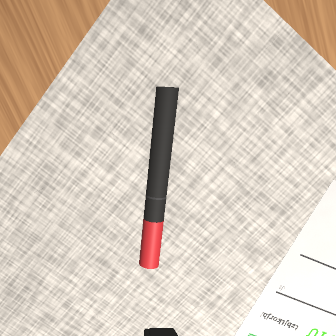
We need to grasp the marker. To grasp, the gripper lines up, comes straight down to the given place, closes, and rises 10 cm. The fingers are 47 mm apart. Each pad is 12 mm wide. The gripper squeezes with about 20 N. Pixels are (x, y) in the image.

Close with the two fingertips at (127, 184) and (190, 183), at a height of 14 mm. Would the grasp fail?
Yes
